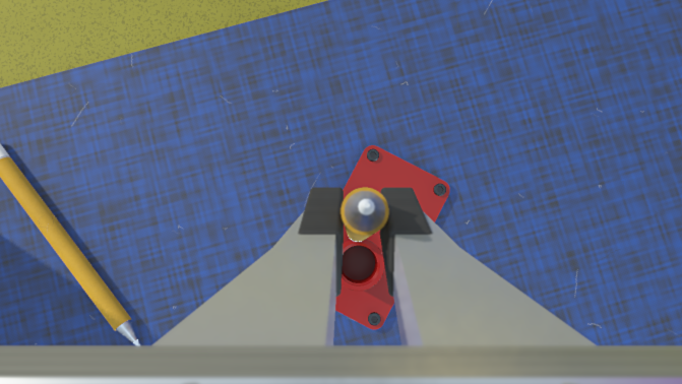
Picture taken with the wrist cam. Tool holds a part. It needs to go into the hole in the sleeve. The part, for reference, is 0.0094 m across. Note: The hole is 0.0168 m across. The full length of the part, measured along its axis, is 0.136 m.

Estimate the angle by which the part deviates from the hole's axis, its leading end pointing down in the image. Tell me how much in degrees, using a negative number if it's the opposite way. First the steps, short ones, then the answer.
Leading end at [357, 231]
50 mm back along its center line: [359, 226]
If it were straight, that would be at [359, 226]
The difference has a component of 0.2 px up in the image
At about 2.94 px/mm, that's 0.2 / 2.94 = 0.1 mm
Its tail end leans asin(0.1 / 50) = 0° that way
Final answer: 0
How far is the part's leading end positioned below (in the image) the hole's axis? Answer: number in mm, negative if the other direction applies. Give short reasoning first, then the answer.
Leading end at [357, 231], hole at [358, 264]
Gap along the axis ≈ 1.1 mm
Pushed straight in, it lands at [357, 231]
Its miss has a component of 33.2 px up in the image
Scale that way ≈ 2.28 px/mm
Offset = 33.2 / 2.28 = 14.6 mm
Final answer: -14.6
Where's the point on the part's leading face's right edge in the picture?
[365, 231]
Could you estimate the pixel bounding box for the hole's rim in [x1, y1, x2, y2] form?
[339, 245, 377, 283]
